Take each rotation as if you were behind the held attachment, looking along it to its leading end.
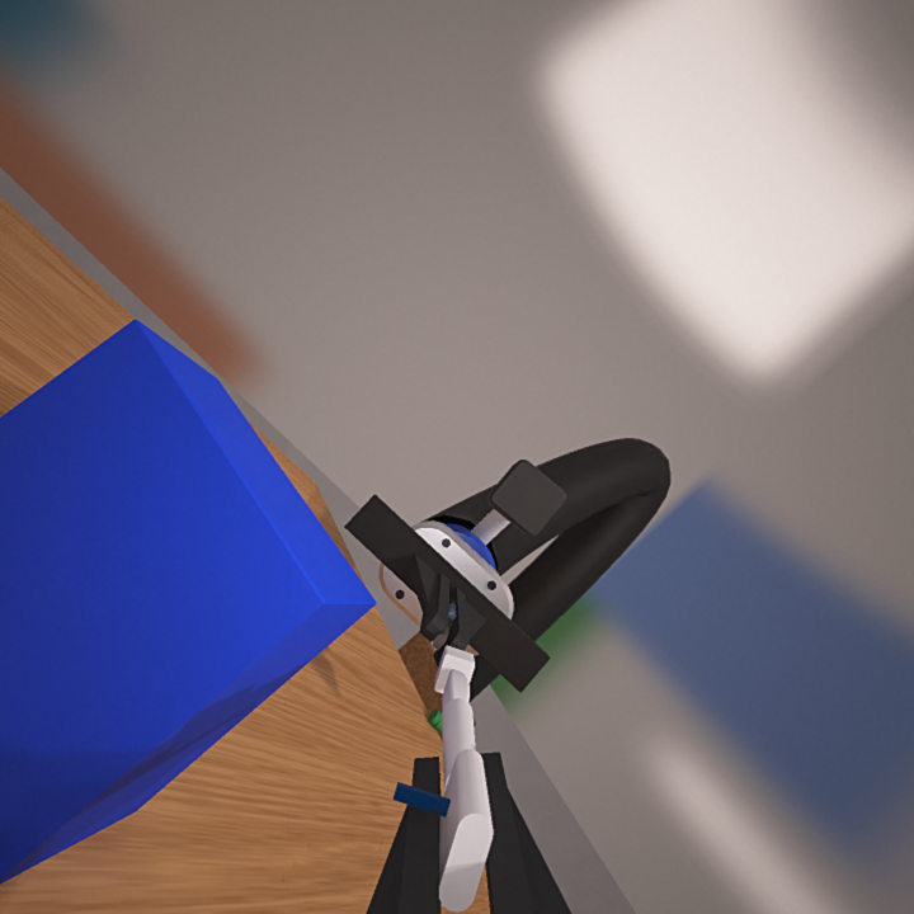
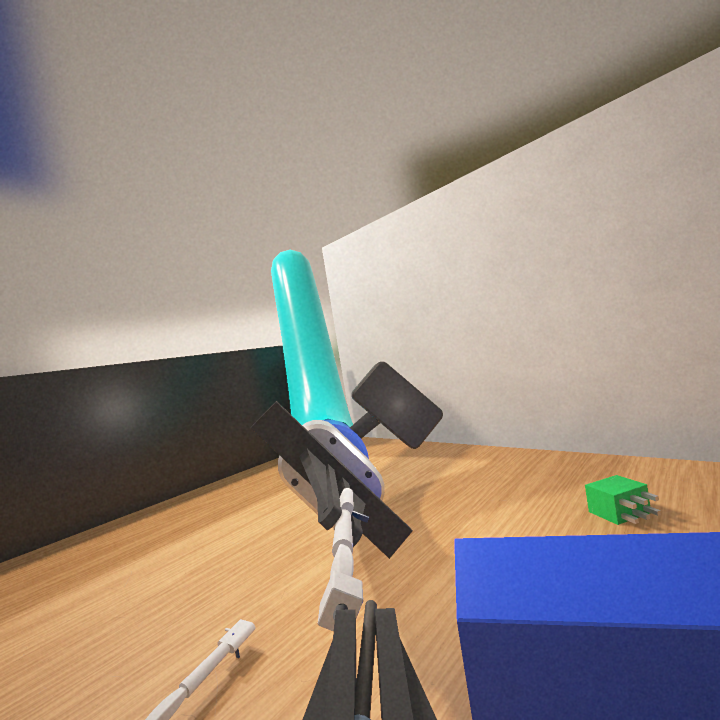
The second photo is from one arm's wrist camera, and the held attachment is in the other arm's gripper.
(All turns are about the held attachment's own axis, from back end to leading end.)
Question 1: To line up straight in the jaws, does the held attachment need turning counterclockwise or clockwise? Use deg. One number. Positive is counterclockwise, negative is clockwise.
21
